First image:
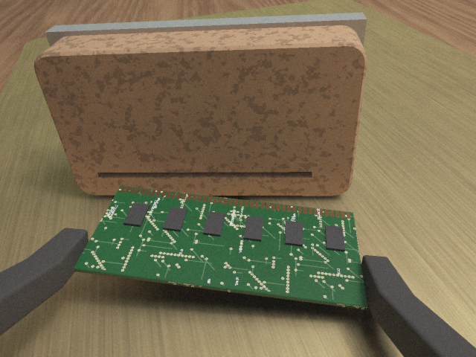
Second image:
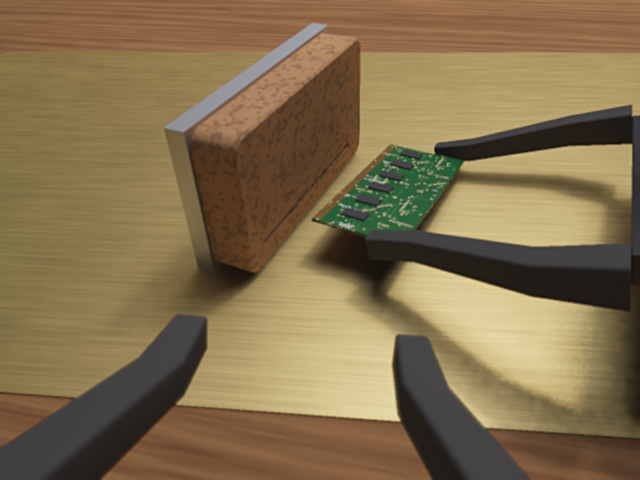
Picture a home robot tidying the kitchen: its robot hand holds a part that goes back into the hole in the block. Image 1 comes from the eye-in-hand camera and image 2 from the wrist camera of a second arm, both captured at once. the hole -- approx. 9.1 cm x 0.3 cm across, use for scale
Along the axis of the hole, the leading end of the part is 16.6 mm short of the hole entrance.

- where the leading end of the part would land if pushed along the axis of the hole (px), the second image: [325, 171]
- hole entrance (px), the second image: [311, 187]
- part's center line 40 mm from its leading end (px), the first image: [217, 284]
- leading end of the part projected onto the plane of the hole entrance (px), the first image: [238, 174]
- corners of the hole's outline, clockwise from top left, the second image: [348, 142], [348, 147], [266, 243], [265, 238]
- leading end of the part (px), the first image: [234, 200]
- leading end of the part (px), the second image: [355, 177]
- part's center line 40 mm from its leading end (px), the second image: [433, 197]
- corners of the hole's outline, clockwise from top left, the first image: [99, 172], [309, 171], [309, 177], [101, 178]
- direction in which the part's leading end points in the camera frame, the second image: [-0.88, -0.28, 0.38]
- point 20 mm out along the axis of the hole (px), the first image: [194, 206]
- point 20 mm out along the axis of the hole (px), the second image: [349, 196]
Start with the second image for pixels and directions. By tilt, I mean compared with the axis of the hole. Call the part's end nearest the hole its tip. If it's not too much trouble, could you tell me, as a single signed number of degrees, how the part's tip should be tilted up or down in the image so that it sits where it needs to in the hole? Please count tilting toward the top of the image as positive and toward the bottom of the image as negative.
-2°
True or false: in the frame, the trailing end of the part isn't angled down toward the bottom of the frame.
False
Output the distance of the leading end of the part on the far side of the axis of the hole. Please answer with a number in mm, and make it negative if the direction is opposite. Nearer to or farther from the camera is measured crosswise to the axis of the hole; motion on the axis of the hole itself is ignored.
12
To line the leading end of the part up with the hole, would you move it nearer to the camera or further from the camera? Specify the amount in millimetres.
nearer, 12 mm
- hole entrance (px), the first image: [202, 175]
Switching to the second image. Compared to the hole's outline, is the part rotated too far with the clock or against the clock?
with
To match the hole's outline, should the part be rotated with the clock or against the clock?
against
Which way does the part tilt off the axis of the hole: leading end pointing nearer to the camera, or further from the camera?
further
